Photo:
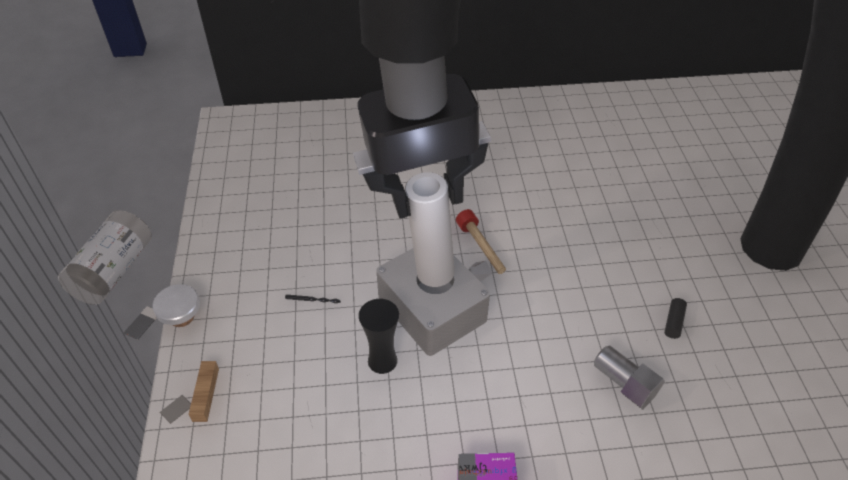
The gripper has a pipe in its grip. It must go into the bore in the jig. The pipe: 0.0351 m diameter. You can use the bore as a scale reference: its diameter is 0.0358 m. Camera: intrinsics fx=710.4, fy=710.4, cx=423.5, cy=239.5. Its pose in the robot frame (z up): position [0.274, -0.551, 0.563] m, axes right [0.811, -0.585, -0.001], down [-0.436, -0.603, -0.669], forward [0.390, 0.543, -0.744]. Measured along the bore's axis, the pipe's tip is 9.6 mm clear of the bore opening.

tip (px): (435, 271)
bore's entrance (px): (435, 279)
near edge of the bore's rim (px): (435, 294)
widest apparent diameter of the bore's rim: 38 px
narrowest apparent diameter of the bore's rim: 29 px
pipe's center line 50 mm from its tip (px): (431, 236)
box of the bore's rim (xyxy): [416, 264, 454, 294]
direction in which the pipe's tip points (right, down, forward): [0.08, 0.65, 0.76]
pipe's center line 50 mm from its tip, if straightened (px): (436, 235)
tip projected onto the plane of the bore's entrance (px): (435, 278)

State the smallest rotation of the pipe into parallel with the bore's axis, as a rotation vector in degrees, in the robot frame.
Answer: [2, 5, 0]

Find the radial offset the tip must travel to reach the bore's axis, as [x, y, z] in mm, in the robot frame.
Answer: [-0.9, -0.7, 0.0]

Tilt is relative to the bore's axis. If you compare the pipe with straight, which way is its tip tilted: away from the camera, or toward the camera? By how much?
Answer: Away from the camera, 1.6 degrees

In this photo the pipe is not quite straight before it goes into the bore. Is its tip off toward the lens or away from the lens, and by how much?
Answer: Away from the lens, 1.6°

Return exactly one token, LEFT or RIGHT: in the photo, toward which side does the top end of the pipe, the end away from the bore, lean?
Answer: LEFT
